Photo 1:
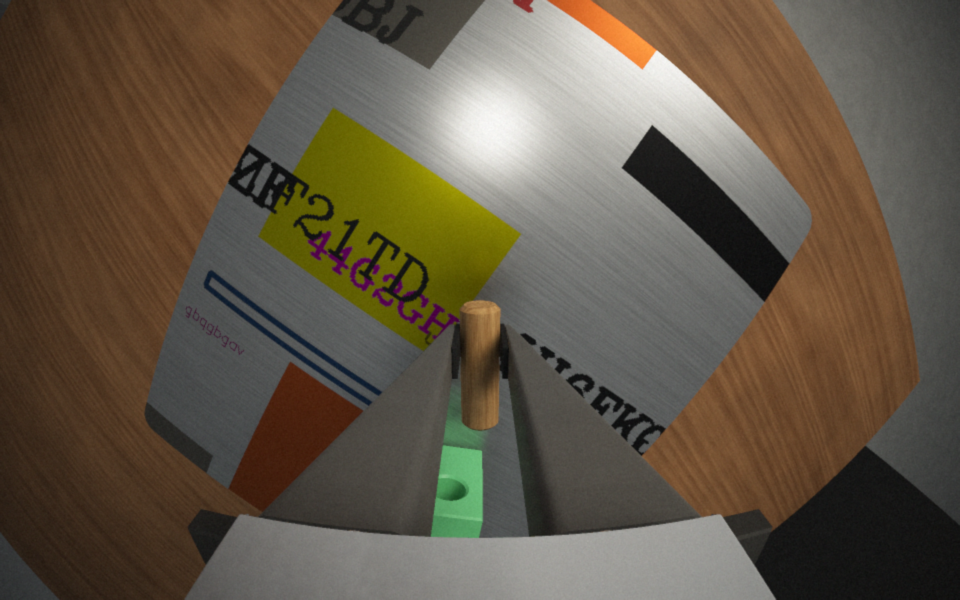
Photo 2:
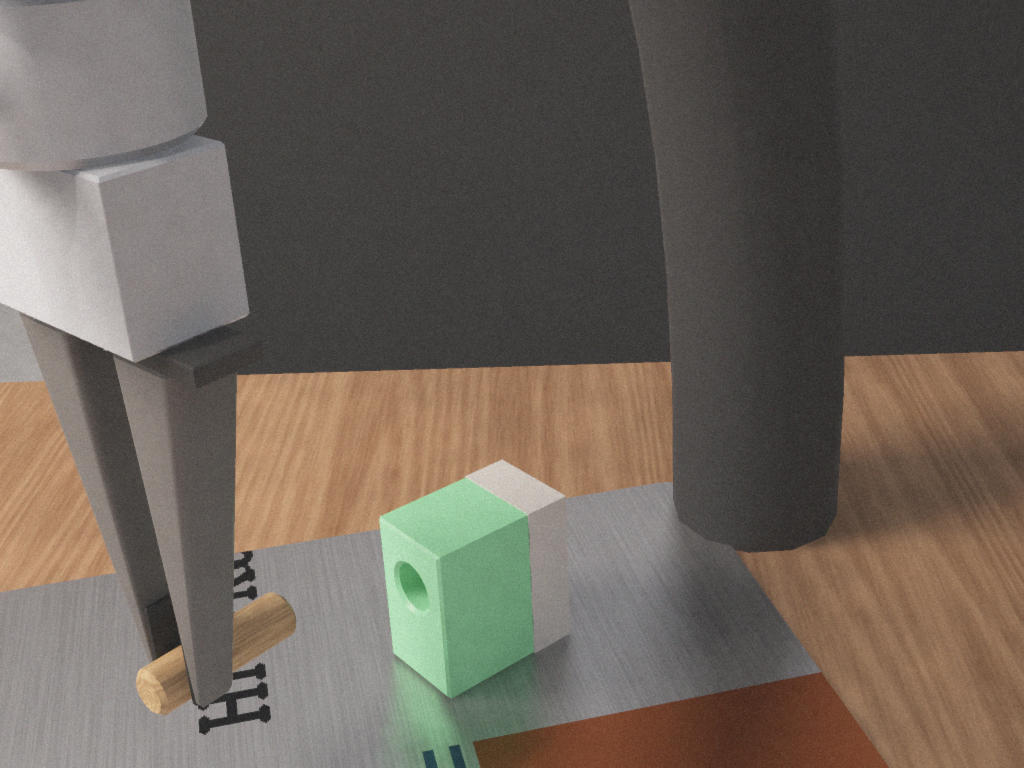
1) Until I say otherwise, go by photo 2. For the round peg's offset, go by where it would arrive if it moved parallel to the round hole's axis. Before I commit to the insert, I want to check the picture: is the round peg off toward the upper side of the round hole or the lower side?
It's off toward the upper side in the picture.
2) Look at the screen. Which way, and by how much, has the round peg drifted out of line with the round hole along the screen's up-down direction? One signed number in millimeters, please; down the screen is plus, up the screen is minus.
-12.0 mm
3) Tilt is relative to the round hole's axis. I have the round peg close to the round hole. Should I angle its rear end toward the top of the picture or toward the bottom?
Top
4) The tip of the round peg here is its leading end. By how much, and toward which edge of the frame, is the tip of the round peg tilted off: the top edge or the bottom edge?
6° toward the top edge
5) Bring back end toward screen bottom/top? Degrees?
Toward screen top, 6°
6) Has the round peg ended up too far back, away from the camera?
Yes
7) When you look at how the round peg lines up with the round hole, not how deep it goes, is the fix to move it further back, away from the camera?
No
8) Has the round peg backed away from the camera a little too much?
Yes
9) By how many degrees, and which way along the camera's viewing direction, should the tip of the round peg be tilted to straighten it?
7° toward the camera
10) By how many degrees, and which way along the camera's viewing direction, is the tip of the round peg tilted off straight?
7° away from the camera
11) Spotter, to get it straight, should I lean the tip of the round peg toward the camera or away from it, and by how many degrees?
Toward the camera, 7°
